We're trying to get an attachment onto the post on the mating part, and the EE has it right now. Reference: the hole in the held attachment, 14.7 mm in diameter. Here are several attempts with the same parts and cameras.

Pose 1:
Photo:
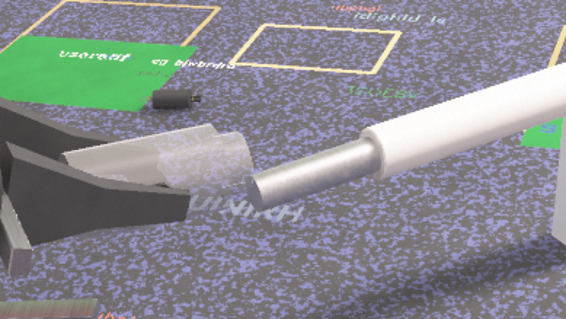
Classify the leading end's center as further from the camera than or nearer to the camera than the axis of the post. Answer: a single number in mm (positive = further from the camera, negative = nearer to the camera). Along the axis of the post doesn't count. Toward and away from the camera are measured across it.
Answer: -7.4

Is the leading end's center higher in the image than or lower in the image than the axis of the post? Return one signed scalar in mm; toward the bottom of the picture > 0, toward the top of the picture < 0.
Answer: -12.0

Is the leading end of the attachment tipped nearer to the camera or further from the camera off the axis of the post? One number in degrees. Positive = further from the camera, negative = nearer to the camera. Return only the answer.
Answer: -1
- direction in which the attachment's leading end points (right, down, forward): [0.93, -0.25, 0.27]

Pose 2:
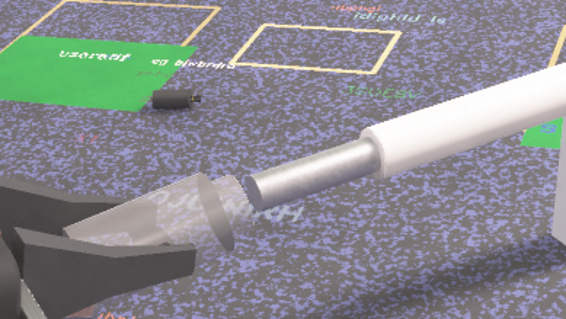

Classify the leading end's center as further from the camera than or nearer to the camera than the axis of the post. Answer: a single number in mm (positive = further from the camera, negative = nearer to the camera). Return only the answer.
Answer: -4.4

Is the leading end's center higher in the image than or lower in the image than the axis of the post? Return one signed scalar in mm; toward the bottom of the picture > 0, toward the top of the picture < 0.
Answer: 1.1

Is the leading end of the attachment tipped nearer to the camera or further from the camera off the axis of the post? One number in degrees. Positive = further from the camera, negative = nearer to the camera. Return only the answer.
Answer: -4
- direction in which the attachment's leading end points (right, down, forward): [0.89, -0.41, 0.20]

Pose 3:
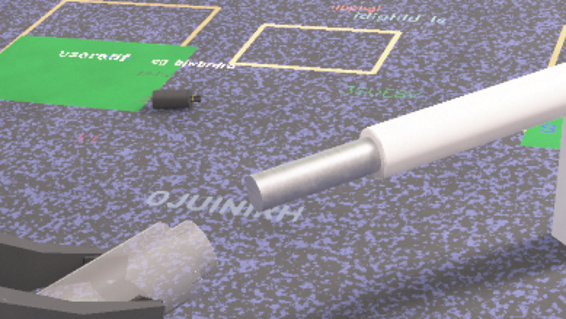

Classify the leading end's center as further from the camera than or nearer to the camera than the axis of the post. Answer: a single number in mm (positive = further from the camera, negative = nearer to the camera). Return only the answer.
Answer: 8.1

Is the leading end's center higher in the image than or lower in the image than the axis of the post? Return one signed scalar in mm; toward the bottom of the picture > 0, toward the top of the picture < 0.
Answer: 11.2

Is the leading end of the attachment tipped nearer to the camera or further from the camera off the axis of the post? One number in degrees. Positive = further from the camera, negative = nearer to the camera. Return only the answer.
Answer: 4
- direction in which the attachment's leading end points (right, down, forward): [0.79, -0.53, 0.30]

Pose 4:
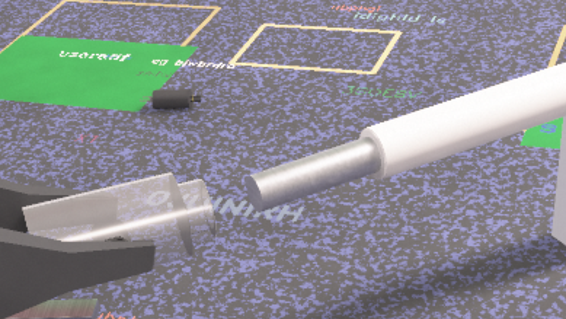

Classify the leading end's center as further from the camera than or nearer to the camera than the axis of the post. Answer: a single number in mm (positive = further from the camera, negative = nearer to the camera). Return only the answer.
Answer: -7.2

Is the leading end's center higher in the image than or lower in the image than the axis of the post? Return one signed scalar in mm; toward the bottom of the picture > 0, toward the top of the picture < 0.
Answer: -0.4

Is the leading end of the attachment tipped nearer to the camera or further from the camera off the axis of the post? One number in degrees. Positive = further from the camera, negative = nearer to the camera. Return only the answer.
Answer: -8
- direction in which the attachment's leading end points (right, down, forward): [0.95, -0.26, 0.15]

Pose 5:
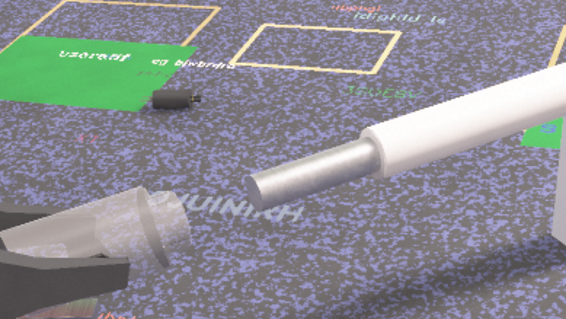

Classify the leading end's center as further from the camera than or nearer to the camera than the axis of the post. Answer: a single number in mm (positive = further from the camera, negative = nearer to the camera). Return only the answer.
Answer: 0.0

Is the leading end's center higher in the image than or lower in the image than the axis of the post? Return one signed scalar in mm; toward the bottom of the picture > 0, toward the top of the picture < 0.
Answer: 0.0

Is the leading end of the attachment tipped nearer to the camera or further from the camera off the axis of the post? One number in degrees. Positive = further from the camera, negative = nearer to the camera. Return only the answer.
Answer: 0
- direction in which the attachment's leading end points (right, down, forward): [0.90, -0.35, 0.27]

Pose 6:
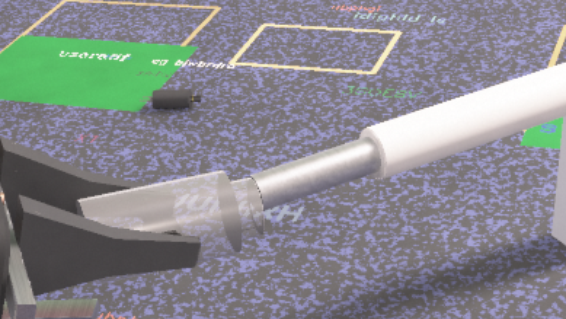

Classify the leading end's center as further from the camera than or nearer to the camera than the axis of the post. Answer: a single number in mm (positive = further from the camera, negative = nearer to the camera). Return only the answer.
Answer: -2.0

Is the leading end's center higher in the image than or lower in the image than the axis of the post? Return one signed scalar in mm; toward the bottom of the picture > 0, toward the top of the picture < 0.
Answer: 4.4

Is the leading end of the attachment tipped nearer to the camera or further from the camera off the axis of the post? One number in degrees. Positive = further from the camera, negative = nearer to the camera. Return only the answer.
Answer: -5
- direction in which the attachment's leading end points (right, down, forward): [0.95, -0.24, 0.20]

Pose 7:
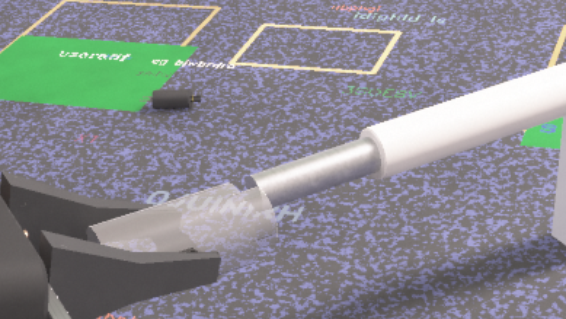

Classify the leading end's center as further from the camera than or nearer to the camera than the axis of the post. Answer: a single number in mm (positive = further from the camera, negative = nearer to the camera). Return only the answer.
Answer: -5.2

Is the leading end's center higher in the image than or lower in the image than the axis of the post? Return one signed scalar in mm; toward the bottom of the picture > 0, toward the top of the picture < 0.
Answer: 8.4

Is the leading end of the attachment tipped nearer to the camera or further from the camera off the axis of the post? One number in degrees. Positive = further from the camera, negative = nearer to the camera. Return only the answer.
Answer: -1
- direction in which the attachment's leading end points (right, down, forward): [0.91, -0.34, 0.25]

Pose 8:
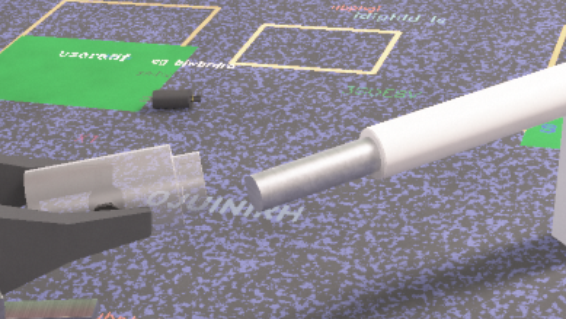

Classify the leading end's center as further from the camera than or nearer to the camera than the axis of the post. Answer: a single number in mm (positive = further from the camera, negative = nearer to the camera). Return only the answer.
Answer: 5.3

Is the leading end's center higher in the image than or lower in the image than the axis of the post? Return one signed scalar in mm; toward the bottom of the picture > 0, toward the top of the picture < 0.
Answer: -10.0

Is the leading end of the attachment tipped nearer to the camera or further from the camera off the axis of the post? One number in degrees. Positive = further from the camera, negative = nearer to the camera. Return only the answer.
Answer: -17
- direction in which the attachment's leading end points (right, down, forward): [0.98, -0.18, 0.00]
